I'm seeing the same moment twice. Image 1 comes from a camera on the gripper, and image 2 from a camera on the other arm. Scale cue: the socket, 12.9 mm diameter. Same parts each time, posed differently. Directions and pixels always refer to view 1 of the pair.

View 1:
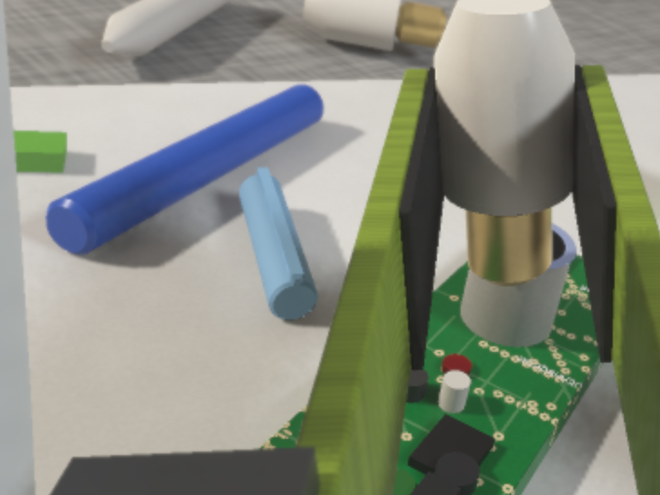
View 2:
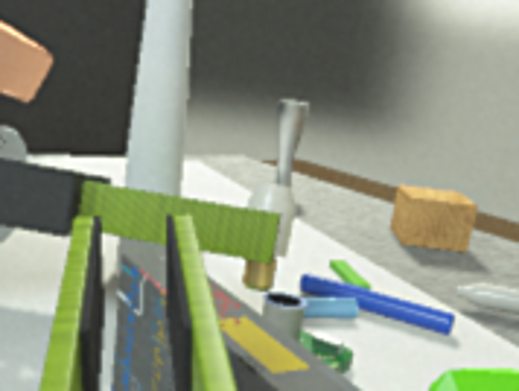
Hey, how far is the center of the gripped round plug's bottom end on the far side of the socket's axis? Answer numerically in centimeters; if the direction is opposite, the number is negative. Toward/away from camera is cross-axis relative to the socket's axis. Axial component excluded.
-1.2

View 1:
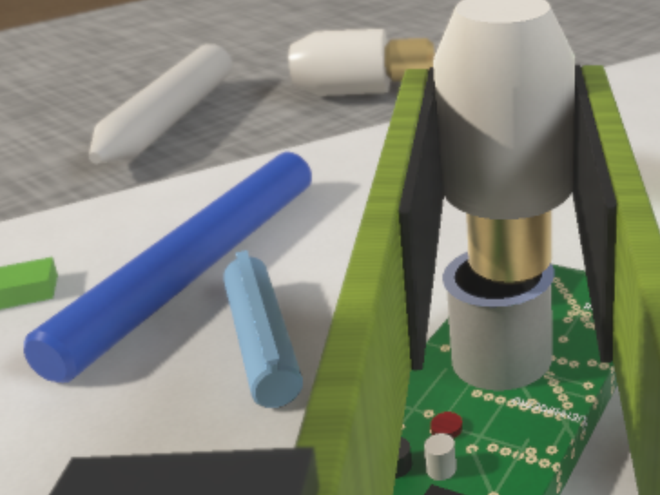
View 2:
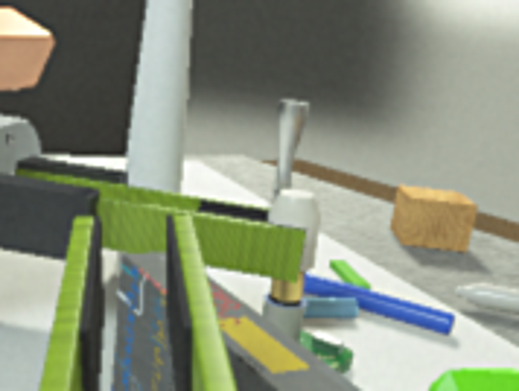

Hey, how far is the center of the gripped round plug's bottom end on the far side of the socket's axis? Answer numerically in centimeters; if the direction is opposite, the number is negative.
0.0

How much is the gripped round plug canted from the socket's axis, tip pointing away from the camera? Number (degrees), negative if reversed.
+3

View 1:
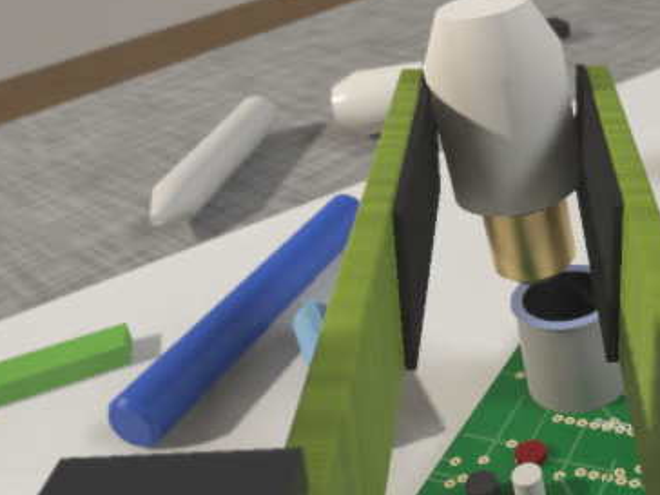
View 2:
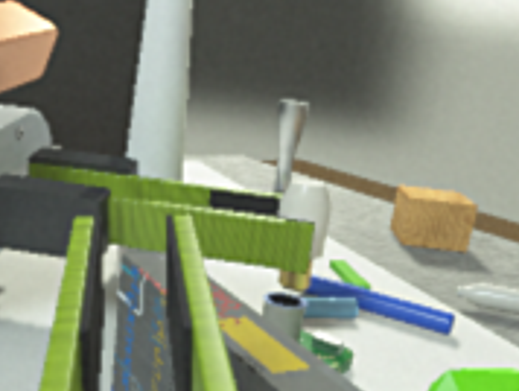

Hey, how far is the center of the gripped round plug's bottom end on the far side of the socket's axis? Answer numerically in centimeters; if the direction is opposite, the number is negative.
+0.2

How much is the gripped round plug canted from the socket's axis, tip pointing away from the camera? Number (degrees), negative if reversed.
+1

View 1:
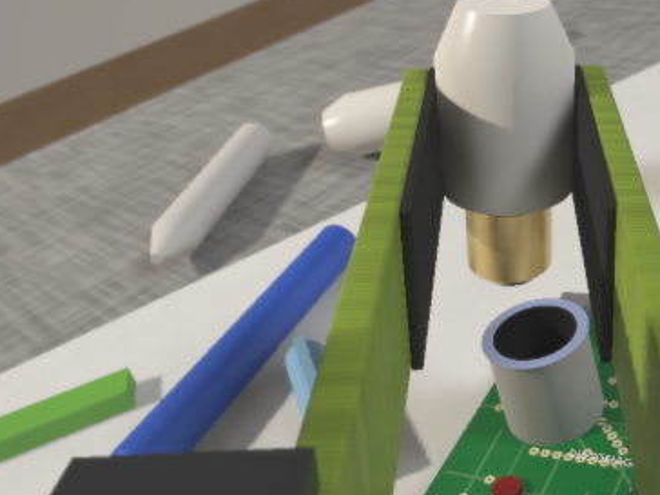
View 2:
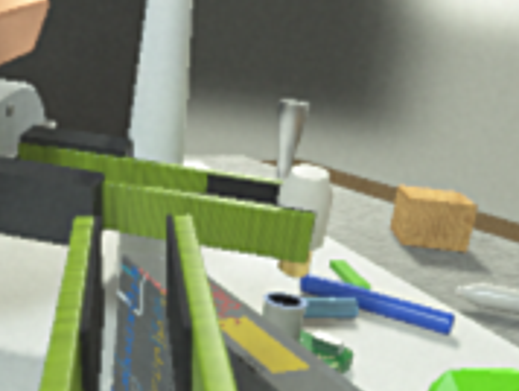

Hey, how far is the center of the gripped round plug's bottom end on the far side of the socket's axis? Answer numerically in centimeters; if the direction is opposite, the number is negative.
+0.1

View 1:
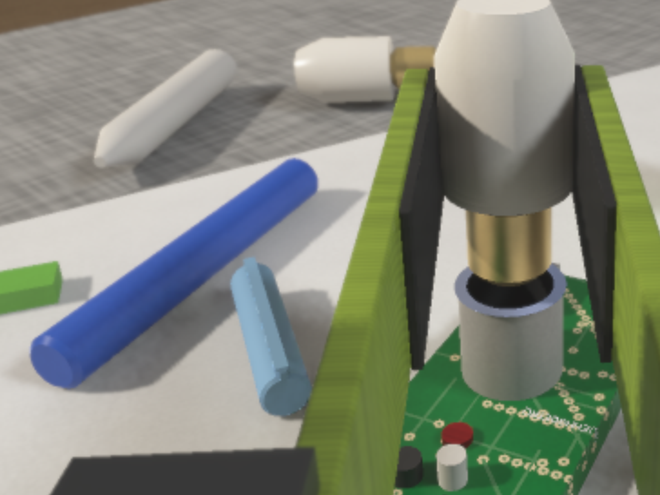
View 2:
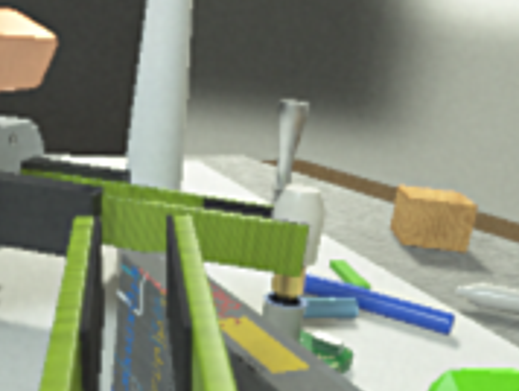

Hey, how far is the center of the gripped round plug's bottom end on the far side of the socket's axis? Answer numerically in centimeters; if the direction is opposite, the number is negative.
0.0

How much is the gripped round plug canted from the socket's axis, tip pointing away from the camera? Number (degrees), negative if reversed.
0
